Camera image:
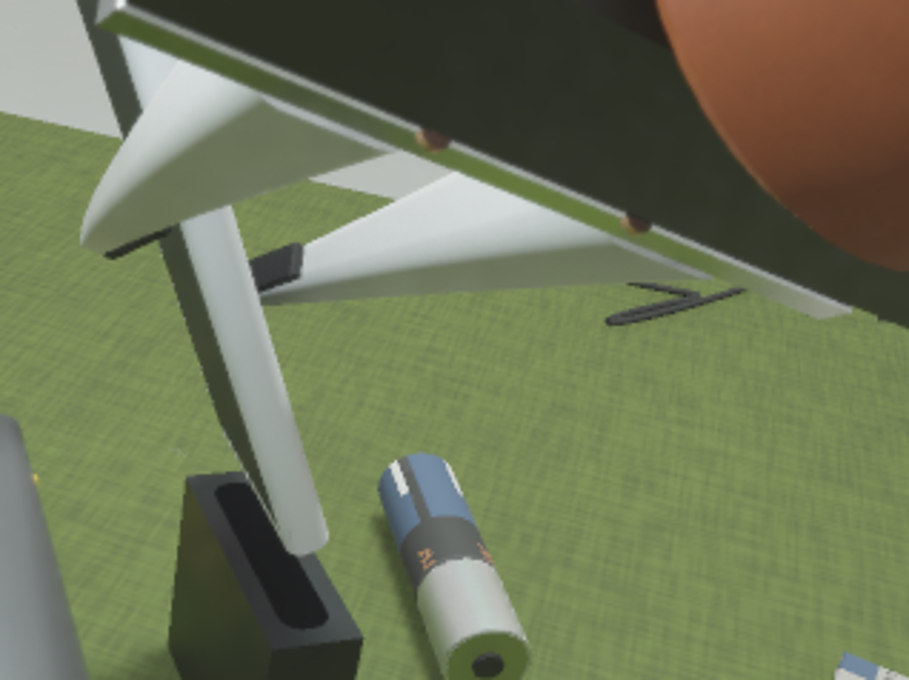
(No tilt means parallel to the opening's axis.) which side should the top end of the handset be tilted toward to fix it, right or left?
right
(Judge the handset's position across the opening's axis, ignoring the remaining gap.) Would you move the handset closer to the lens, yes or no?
Yes
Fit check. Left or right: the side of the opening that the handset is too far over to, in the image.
Left
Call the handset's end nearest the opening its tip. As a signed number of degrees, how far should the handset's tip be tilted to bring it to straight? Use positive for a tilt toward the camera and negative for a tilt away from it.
+10°
